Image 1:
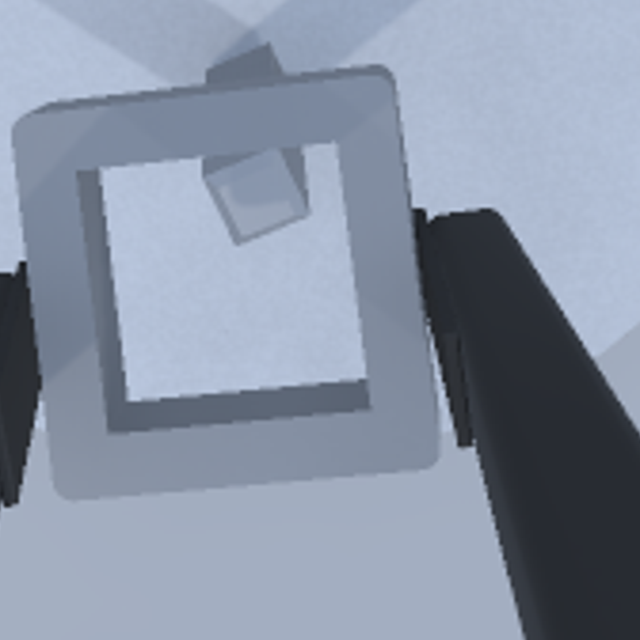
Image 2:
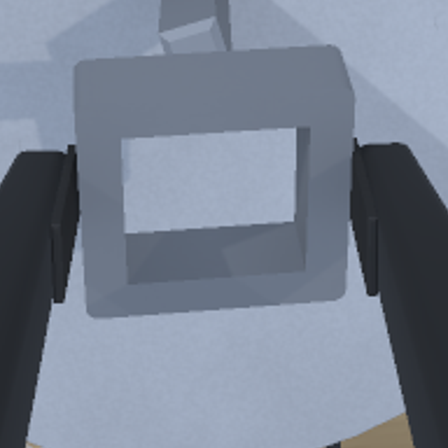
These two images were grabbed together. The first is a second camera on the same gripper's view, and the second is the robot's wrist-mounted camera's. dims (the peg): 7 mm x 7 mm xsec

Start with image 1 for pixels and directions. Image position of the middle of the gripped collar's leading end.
x=234, y=265
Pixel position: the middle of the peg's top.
x=256, y=201
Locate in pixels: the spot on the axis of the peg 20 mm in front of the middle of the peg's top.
x=261, y=313
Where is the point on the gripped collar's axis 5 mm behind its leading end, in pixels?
x=226, y=280
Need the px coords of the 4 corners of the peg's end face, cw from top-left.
x=218, y=188, x=271, y=165, x=295, y=215, x=242, y=237
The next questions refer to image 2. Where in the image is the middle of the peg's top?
x=195, y=55
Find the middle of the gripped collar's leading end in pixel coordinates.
x=208, y=158
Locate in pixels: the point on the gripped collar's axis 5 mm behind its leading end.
x=213, y=189
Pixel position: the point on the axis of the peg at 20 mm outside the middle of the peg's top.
x=195, y=120
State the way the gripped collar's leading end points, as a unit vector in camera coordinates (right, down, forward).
[-0.11, -0.47, 0.88]
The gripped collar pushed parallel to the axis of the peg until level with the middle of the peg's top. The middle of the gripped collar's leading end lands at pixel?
x=208, y=89
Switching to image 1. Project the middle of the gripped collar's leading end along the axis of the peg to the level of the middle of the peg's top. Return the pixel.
x=234, y=158
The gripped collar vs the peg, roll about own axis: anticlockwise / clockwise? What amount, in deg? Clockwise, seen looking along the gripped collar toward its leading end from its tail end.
16° clockwise
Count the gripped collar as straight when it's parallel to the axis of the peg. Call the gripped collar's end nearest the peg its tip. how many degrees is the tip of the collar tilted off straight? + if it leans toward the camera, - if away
-14°
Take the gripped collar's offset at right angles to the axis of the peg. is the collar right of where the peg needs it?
no
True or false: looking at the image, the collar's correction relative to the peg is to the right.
True
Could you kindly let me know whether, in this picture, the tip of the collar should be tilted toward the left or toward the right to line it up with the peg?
The tip should be tilted toward the left.
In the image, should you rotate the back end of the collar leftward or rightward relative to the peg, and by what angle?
Rightward, 7°
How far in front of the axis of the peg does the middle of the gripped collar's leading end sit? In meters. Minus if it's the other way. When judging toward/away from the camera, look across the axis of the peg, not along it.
0.0040
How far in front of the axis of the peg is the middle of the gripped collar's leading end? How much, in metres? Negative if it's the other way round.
0.0040
